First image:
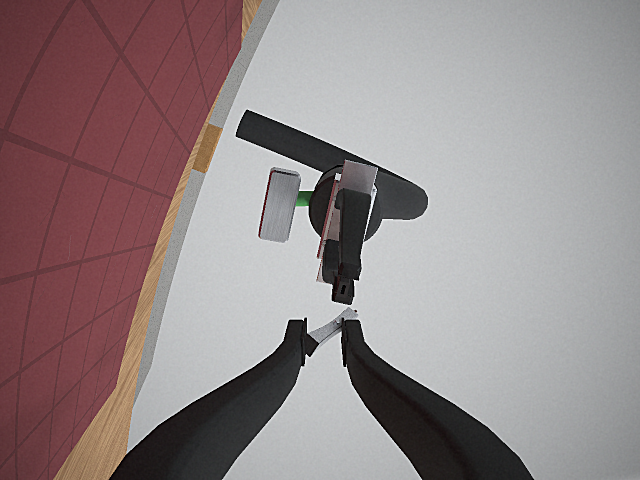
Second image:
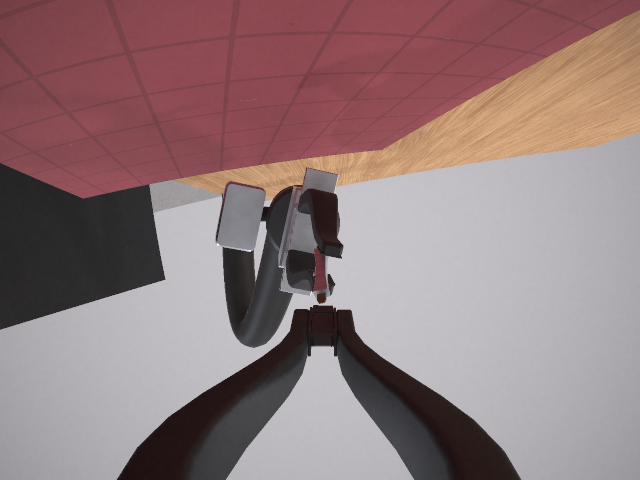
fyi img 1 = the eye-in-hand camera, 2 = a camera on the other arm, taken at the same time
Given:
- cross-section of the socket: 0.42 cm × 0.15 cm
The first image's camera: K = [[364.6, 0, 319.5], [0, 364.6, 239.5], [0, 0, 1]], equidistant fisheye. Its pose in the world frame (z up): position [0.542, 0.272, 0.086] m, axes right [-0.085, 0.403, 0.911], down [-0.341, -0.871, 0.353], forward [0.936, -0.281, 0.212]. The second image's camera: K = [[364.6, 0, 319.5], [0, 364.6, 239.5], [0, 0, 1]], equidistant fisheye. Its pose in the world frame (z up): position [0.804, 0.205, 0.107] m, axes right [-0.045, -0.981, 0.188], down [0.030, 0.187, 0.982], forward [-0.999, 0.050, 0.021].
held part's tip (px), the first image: (355, 312)
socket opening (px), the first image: (343, 289)
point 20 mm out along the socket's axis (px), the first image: (342, 311)
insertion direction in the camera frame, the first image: [0.07, -0.28, 0.96]
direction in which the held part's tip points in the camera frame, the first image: [0.50, -0.13, 0.85]
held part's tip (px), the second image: (321, 302)
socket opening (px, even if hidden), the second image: (322, 310)
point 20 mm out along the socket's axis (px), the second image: (323, 292)
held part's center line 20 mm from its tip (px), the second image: (321, 269)
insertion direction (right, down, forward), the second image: [-0.01, 0.19, -0.98]
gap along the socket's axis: 20.2 mm
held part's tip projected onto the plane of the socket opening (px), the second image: (321, 322)
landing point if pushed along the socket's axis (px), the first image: (354, 290)
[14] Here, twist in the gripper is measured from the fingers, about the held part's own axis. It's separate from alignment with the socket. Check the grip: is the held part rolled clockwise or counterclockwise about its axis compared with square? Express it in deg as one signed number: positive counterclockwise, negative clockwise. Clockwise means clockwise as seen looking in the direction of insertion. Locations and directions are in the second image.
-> -31
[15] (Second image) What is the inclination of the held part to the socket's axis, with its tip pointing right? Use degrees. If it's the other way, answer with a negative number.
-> 1
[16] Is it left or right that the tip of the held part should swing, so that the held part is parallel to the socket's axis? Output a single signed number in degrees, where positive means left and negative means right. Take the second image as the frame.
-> 1
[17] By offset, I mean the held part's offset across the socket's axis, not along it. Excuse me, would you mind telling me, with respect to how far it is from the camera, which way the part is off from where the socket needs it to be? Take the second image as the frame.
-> Too far from the camera
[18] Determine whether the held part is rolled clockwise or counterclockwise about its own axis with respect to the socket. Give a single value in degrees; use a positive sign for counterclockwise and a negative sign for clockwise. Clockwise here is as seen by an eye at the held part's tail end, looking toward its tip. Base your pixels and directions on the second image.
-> -16
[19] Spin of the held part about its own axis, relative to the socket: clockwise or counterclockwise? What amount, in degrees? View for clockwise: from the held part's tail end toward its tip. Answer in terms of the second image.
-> 16° clockwise
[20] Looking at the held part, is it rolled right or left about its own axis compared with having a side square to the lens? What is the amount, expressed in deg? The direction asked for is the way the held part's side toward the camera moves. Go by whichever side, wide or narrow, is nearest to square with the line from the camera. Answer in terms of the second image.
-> 16° left
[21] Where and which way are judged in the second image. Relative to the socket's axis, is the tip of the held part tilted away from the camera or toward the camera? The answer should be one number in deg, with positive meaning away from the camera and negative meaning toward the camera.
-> 27
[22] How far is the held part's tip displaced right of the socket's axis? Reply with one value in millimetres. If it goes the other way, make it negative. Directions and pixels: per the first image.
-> 4.7
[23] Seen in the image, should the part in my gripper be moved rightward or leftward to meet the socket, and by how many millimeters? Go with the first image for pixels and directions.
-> Leftward, 4.7 mm
